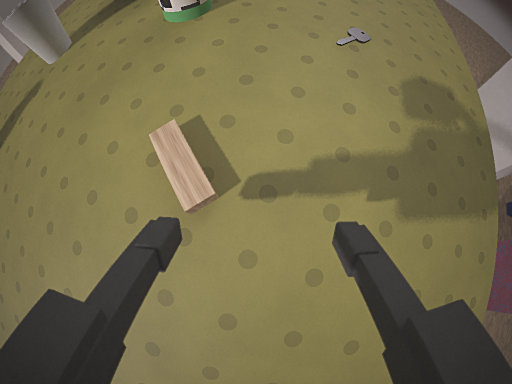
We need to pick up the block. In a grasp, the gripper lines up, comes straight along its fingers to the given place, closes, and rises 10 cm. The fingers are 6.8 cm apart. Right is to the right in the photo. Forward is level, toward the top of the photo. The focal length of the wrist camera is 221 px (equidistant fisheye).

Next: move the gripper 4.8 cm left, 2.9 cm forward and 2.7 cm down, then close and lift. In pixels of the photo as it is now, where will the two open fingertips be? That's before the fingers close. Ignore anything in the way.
[130, 185] and [233, 187]

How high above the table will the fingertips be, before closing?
0.9 cm

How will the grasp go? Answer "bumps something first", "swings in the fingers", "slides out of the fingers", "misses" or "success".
success

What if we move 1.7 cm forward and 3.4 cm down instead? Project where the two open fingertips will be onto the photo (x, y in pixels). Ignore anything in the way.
[201, 206] and [313, 208]
